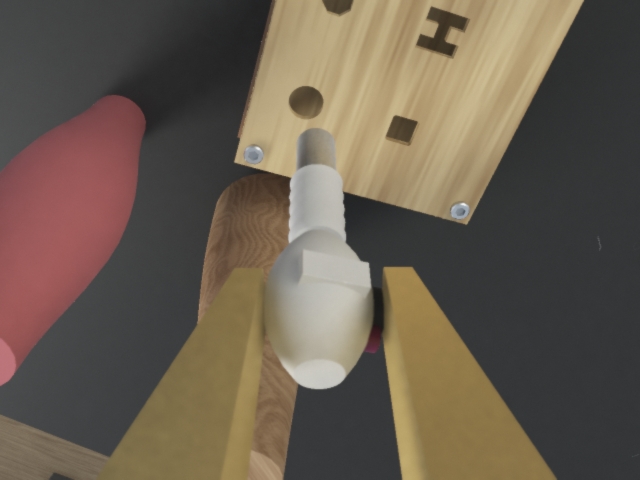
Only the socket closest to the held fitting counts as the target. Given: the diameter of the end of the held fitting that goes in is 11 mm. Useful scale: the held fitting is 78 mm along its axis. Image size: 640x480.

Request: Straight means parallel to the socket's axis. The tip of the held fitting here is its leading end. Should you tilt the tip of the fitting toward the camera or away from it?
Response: away
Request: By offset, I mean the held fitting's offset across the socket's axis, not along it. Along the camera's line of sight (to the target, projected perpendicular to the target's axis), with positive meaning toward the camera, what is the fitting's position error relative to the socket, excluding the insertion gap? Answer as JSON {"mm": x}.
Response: {"mm": -2}
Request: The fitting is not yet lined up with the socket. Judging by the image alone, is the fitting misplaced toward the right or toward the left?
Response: Toward the right
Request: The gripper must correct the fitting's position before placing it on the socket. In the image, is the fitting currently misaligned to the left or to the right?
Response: To the right
